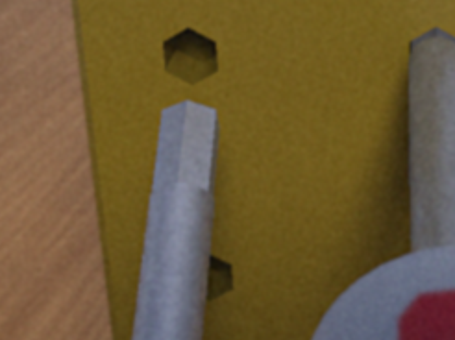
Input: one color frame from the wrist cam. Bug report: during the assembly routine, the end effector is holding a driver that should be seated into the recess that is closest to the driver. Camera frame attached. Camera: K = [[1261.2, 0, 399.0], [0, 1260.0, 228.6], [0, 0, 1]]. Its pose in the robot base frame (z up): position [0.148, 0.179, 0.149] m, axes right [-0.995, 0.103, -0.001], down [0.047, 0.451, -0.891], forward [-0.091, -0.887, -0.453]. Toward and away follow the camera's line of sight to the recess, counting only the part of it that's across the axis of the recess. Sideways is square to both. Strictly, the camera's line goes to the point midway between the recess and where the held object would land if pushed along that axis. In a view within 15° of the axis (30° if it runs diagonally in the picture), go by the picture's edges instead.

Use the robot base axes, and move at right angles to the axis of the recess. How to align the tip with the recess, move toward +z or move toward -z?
+z

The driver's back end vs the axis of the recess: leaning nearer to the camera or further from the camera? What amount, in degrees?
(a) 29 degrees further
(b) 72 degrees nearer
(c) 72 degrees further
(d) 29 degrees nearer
a

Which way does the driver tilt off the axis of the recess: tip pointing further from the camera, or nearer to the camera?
Nearer

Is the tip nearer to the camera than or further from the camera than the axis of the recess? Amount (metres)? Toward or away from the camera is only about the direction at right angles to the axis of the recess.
0.0008 m further

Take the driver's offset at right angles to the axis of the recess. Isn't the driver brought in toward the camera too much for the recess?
No

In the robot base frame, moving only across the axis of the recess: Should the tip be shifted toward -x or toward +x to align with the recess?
+x

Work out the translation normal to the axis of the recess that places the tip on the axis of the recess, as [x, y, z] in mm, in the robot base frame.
[1.9, -0.2, 1.8]

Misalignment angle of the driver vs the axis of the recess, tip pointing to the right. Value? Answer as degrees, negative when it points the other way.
-13

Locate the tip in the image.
(191, 116)

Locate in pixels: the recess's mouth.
(190, 56)

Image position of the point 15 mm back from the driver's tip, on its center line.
(177, 245)

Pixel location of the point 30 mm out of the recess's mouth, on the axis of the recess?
(139, 170)

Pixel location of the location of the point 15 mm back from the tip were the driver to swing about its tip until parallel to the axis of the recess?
(167, 178)

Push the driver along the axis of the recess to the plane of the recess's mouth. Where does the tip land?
(209, 72)

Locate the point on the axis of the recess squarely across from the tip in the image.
(171, 99)
